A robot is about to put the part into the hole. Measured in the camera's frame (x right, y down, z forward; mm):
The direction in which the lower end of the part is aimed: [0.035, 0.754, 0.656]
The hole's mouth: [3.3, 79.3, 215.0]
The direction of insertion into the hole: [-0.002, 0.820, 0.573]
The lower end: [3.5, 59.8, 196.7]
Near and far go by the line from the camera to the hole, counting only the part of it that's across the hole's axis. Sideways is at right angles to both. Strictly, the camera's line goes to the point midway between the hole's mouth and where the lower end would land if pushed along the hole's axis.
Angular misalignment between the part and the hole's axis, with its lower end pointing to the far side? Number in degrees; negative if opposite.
6
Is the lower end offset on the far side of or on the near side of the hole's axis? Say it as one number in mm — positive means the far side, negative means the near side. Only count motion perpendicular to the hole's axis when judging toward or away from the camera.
-4
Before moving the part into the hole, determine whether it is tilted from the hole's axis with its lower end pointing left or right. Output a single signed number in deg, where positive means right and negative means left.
2
